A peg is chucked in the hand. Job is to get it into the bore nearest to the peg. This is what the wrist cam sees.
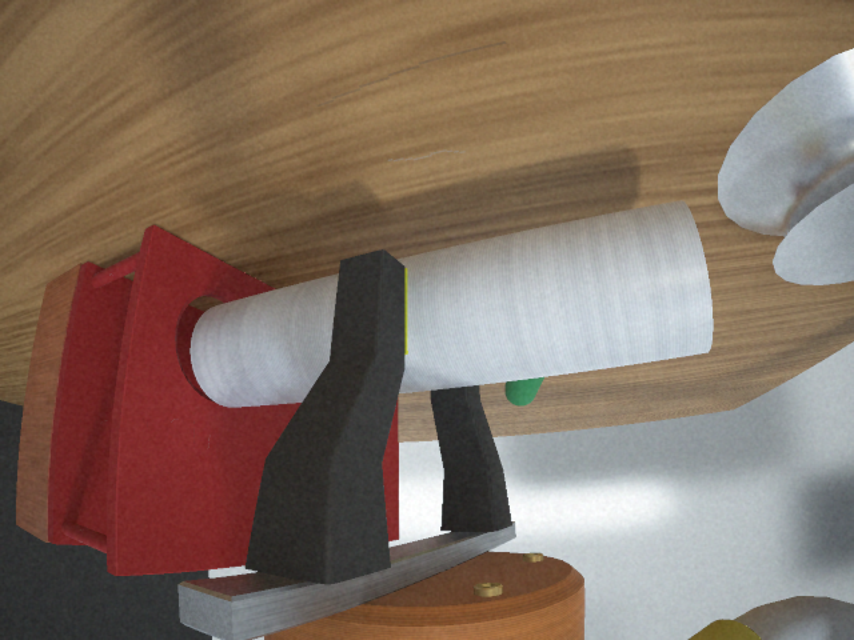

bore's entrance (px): x=221, y=344
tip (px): x=230, y=355
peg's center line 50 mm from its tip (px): x=367, y=332
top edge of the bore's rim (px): x=213, y=293
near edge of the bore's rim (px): x=181, y=351
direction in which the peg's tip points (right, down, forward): [-0.91, 0.16, 0.40]
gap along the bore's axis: 2.2 mm
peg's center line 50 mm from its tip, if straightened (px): x=367, y=332
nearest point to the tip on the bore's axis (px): x=226, y=343
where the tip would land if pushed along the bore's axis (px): x=225, y=356
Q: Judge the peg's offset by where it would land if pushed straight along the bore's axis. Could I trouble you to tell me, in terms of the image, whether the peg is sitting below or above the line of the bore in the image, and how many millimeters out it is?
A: Below, 3.8 mm
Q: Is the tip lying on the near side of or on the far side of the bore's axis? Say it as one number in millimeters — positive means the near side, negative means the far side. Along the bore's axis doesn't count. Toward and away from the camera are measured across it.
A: -0.9
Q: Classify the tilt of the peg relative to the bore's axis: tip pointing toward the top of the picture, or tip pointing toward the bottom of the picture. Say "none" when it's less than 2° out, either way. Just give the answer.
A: none
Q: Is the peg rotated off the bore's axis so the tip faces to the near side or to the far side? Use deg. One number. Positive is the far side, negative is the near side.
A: 0
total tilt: 0°
